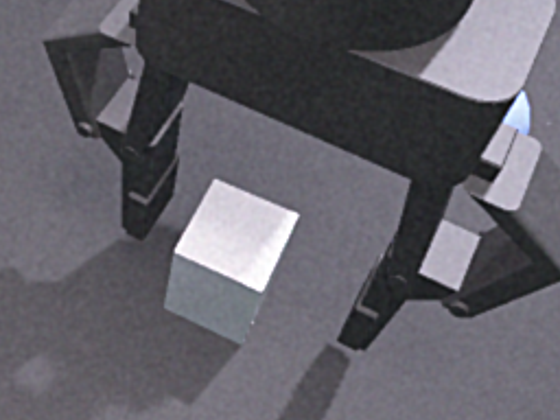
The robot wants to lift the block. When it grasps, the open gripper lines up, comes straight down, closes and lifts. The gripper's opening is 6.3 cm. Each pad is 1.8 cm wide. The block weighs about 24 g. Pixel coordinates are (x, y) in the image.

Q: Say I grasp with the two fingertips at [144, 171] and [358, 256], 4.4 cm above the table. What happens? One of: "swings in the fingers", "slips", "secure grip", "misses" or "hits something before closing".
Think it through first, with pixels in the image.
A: Way in: clear.
Between the pads: nothing. They close 1.0 cm short of it.
Answer: misses
